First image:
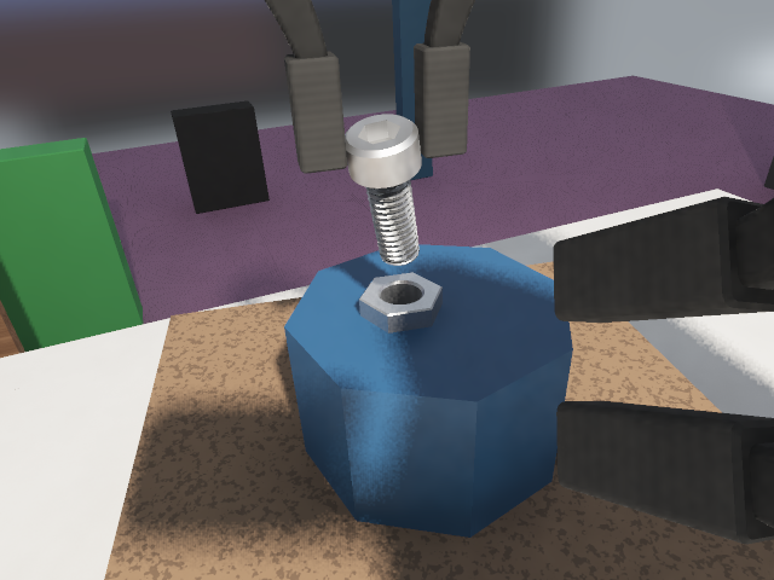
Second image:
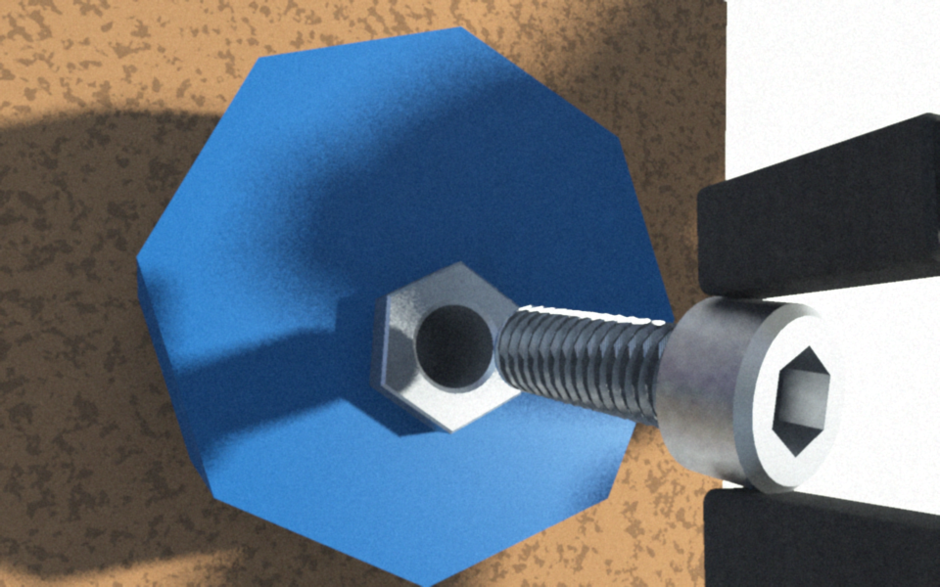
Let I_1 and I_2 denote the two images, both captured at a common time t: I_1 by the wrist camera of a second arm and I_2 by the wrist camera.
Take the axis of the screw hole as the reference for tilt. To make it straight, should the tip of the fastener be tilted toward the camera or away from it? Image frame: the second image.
The tip should be tilted 13° away from the camera.
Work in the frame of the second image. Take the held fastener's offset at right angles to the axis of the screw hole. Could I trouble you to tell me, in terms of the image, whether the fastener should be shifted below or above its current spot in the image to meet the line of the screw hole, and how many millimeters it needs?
Above, 1.0 mm
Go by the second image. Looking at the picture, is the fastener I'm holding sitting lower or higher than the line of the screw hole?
lower
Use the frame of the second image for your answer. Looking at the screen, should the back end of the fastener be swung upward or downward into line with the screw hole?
upward
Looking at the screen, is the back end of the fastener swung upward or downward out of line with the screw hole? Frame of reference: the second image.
downward
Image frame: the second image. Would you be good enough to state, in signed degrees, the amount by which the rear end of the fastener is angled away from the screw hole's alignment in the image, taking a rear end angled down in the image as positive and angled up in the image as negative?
+11°
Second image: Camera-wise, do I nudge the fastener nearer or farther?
nearer
